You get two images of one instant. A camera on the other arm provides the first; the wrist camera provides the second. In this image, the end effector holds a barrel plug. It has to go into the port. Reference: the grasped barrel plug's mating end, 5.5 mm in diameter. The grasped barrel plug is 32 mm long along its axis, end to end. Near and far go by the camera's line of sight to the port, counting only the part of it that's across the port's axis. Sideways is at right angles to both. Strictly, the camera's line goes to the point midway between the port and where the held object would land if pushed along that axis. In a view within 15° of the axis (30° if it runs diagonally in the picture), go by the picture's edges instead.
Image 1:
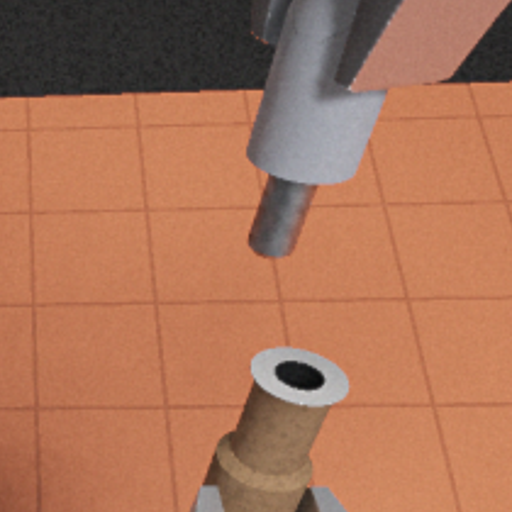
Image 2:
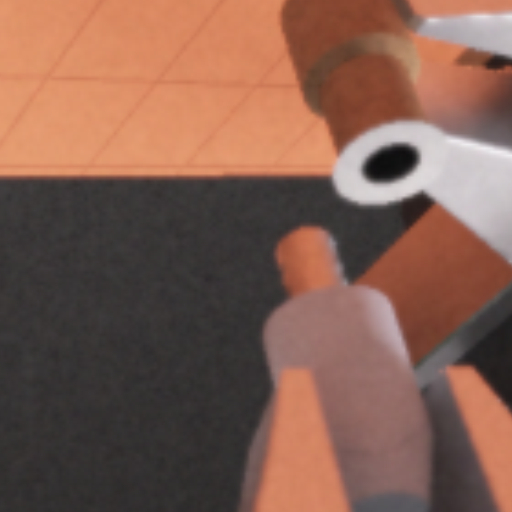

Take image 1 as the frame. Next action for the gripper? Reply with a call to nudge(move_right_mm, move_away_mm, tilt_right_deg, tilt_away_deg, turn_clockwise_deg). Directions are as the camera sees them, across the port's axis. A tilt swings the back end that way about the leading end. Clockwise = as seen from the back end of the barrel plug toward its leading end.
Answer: nudge(8.4, -7.3, 0, 0, 0)
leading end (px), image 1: [268, 251]
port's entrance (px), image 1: [299, 375]
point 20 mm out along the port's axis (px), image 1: [365, 218]
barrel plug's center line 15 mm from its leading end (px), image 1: [313, 122]
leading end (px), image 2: [302, 241]
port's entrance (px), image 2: [390, 163]
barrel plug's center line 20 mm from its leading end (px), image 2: [348, 401]
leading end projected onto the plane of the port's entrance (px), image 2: [282, 169]
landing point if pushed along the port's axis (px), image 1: [242, 325]
